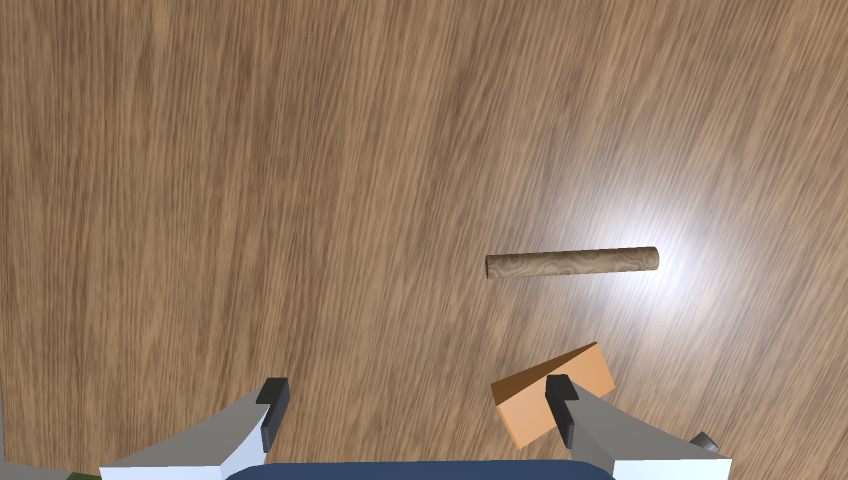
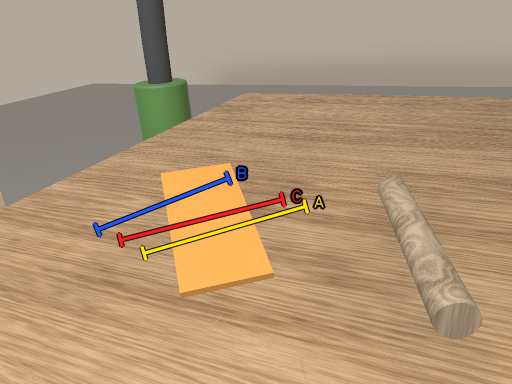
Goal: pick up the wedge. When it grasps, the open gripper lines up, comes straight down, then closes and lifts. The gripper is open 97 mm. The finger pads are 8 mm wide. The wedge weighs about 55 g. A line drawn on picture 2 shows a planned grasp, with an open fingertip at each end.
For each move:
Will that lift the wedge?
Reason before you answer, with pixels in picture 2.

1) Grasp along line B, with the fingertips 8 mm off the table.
Open fingertips: (97, 229) and (228, 178)
Way in: clear.
The fingers overlap it by 20 mm from their tips.
They meet a corner or a slope.
That's too steep for friction to hold.
Answer: No.
